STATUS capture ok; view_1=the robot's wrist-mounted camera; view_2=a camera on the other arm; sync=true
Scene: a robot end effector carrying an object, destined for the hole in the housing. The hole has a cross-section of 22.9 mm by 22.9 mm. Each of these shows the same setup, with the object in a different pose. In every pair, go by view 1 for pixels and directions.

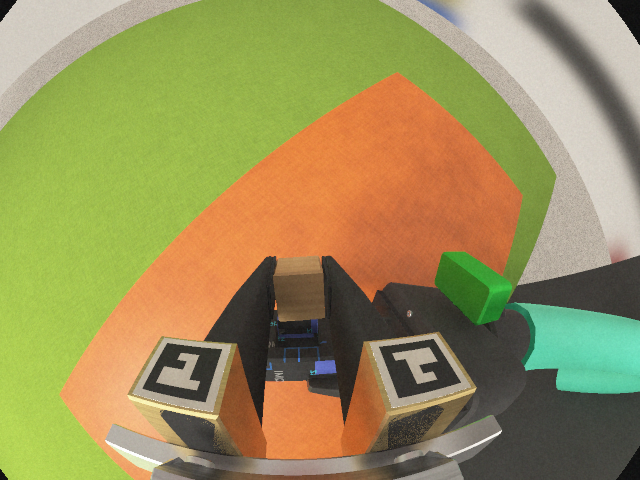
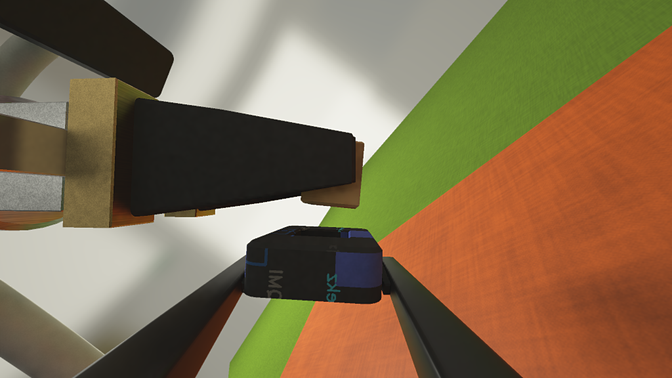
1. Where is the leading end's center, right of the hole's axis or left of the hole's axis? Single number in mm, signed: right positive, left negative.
3
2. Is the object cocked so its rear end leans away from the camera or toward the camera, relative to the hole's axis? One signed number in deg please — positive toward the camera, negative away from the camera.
-3
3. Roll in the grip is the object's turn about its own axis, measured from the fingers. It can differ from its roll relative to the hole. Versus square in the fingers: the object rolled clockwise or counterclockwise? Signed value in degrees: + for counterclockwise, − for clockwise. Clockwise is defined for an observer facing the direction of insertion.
0
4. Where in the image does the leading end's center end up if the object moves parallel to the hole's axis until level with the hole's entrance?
(302, 326)

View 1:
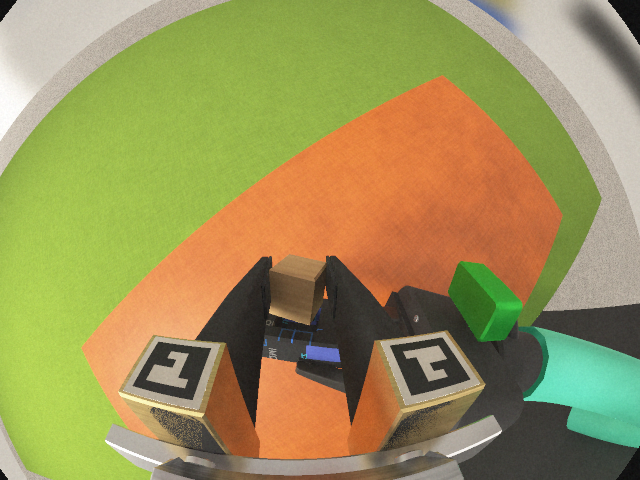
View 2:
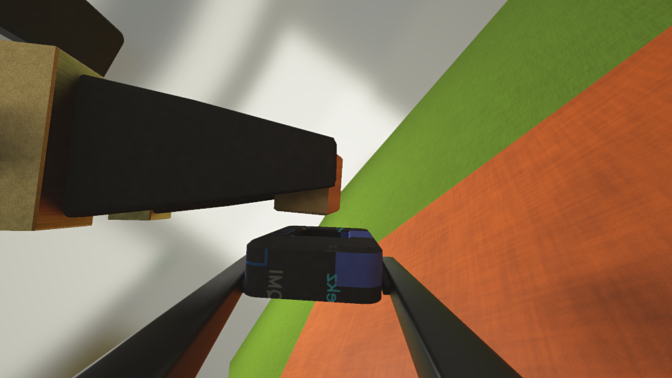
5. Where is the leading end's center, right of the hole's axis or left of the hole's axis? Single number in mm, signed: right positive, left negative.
-1
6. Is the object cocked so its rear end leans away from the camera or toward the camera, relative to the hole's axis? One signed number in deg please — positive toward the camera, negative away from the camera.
-1
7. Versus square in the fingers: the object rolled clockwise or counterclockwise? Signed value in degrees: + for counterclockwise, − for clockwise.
-21
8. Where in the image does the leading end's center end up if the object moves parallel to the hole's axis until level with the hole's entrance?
(296, 322)

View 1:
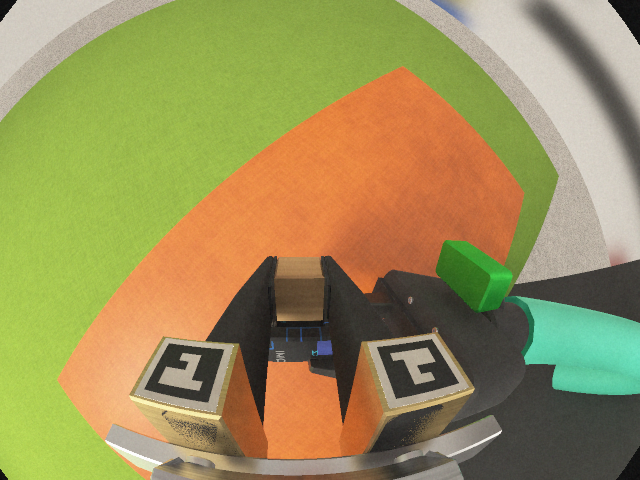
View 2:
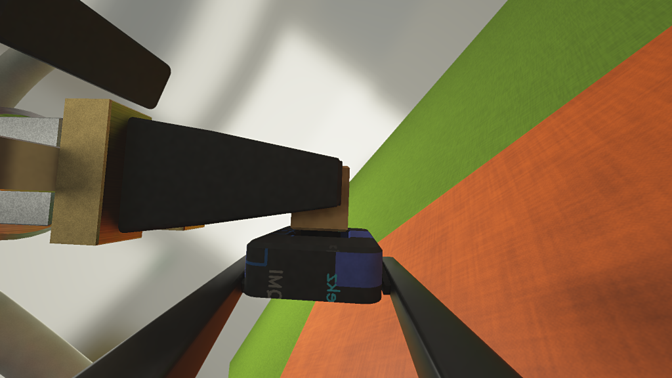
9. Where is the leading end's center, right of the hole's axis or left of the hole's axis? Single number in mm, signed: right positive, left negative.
0
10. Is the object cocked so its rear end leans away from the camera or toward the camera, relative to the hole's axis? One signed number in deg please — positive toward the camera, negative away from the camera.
0
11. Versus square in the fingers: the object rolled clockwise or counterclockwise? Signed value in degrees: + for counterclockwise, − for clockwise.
0
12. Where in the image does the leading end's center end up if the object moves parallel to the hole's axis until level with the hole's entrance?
(299, 312)
